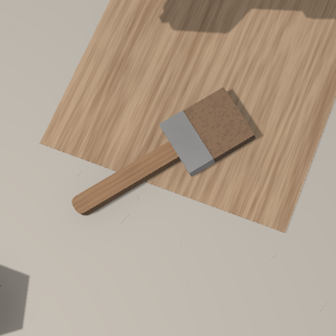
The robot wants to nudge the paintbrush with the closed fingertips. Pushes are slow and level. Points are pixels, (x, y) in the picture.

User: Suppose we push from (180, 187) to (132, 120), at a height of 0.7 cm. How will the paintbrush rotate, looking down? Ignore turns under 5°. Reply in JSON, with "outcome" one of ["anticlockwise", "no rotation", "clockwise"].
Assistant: {"outcome": "clockwise"}
